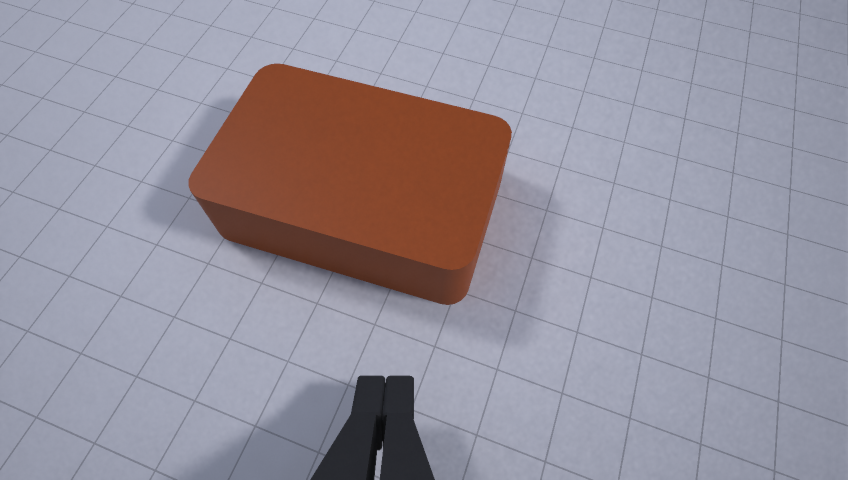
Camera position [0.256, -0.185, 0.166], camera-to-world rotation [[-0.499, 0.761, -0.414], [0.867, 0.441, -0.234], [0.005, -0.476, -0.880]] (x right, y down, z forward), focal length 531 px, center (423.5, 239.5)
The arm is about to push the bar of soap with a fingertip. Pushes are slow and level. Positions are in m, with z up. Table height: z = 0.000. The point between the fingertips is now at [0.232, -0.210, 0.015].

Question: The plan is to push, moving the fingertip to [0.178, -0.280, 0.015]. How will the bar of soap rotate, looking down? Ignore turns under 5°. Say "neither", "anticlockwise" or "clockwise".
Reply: clockwise

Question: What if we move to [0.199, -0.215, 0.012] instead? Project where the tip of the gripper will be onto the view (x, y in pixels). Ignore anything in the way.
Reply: [431, 294]

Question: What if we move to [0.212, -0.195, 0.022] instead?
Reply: [468, 350]
